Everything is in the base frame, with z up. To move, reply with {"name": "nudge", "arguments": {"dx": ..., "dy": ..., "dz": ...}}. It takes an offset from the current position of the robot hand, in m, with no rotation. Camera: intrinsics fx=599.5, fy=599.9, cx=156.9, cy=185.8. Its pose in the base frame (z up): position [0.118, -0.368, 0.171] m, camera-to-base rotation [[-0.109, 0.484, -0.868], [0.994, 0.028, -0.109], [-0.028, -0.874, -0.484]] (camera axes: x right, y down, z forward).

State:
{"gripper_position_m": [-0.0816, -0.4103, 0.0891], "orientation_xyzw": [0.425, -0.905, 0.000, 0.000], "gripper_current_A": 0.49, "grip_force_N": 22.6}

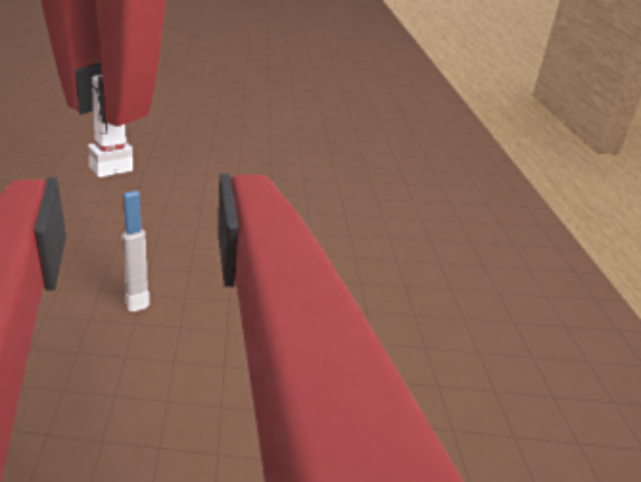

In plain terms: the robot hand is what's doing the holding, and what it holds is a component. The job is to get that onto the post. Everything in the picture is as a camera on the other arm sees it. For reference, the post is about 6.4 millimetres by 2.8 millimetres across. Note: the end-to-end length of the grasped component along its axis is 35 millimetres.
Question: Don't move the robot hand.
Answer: {"name": "nudge", "arguments": {"dx": 0.0000, "dy": 0.0000, "dz": 0.0000}}
